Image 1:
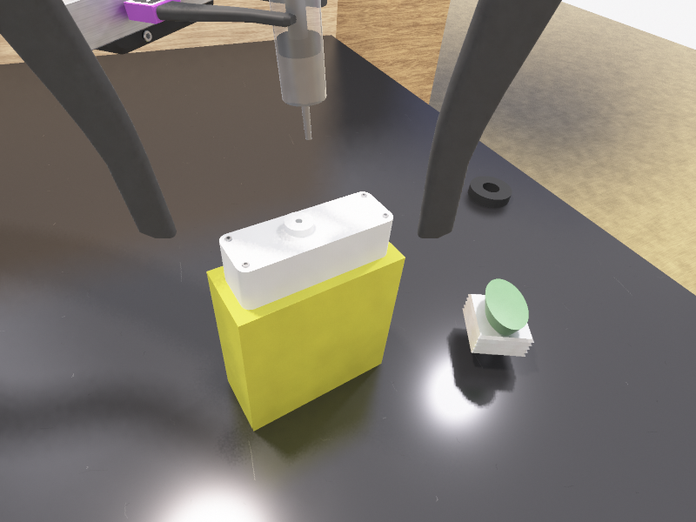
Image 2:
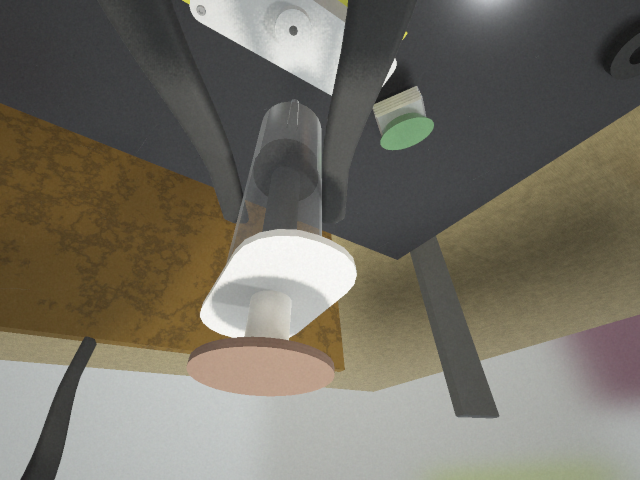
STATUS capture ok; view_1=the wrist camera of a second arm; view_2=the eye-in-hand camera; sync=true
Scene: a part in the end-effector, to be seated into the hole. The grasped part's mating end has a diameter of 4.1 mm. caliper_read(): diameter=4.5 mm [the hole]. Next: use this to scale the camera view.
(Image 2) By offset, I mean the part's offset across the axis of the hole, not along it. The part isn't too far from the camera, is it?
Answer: Yes, it is.

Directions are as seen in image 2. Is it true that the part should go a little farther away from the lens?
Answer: No

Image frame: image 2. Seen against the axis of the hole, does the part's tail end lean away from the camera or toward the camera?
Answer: Toward

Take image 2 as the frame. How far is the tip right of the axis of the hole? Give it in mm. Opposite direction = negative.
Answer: 0
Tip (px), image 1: (308, 138)
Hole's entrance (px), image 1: (298, 220)
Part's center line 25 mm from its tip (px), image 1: (303, 91)
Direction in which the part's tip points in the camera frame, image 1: [0.03, 0.72, 0.70]
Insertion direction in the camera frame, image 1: [-0.08, 0.72, 0.69]
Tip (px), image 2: (295, 103)
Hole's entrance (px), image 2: (293, 30)
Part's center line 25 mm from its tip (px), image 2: (291, 135)
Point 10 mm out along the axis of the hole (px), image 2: (293, 39)
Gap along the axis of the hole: 57 mm
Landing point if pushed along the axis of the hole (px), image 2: (293, 43)
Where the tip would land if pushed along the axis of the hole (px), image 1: (307, 224)
